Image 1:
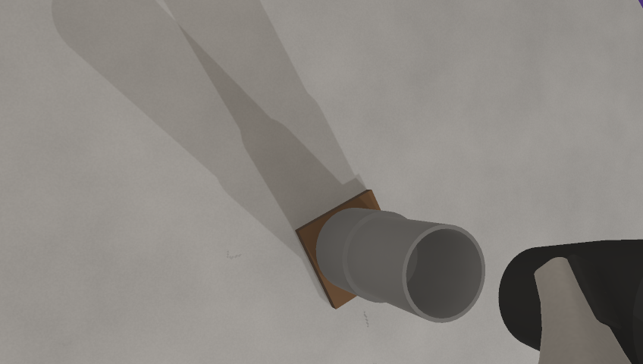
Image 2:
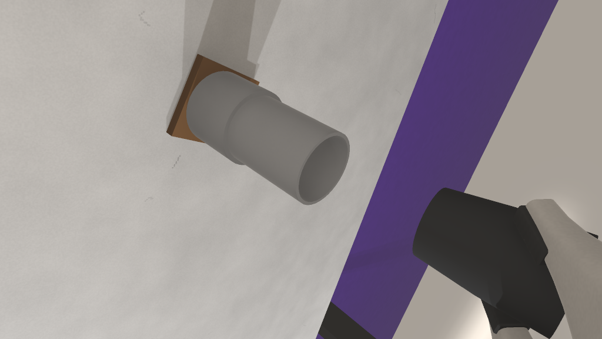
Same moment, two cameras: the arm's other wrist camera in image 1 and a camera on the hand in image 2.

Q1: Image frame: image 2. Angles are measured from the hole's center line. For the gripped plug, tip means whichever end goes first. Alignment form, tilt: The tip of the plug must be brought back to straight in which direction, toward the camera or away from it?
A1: The tip must be brought back 2° toward the camera.

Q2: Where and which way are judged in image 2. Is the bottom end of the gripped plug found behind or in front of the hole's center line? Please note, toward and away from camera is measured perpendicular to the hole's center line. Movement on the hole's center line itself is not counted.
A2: In front

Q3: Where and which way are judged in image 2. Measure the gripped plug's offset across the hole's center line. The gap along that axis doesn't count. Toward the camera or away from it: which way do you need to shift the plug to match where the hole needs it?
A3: Away

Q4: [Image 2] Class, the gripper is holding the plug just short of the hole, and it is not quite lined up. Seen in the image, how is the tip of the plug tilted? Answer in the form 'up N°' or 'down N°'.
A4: down 5°

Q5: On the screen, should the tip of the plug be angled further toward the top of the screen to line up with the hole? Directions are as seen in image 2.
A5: Yes
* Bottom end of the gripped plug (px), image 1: [540, 296]
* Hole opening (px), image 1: [445, 273]
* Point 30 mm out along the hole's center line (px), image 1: [510, 291]
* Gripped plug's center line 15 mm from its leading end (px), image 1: [589, 305]
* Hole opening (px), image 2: [324, 169]
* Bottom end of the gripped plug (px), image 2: [431, 222]
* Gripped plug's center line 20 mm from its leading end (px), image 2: [496, 252]
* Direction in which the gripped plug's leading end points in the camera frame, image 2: [-0.75, -0.35, 0.56]
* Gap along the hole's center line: 44.7 mm
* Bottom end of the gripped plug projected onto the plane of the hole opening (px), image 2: [324, 160]
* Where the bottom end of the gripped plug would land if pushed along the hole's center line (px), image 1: [434, 268]
